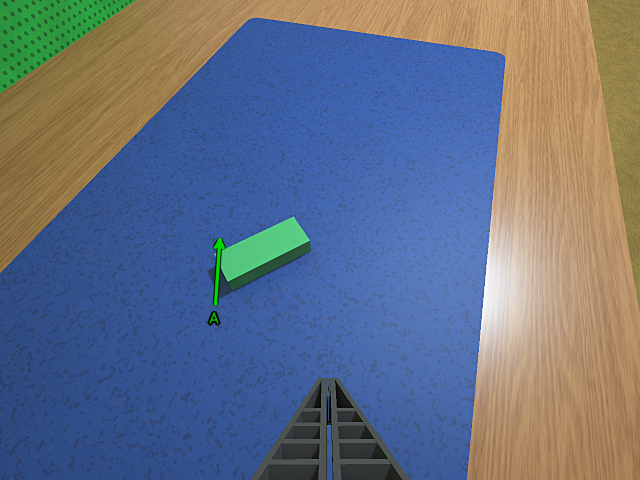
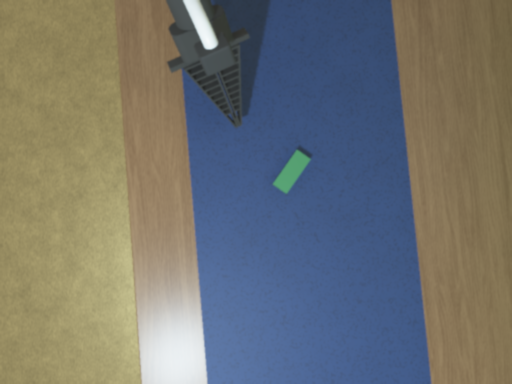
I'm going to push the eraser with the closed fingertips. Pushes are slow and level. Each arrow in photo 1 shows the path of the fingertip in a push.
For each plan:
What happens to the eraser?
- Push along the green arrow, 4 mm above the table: It slides, and turns clockwise by about 20° (seen from above).
